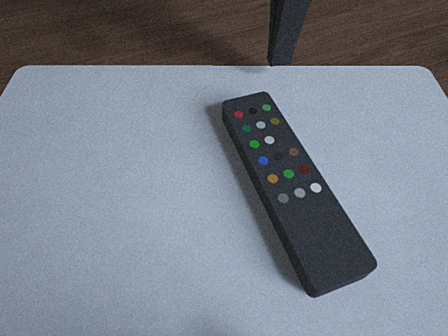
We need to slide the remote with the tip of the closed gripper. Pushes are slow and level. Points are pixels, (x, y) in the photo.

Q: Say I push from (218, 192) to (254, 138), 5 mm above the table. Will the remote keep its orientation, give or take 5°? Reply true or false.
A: false
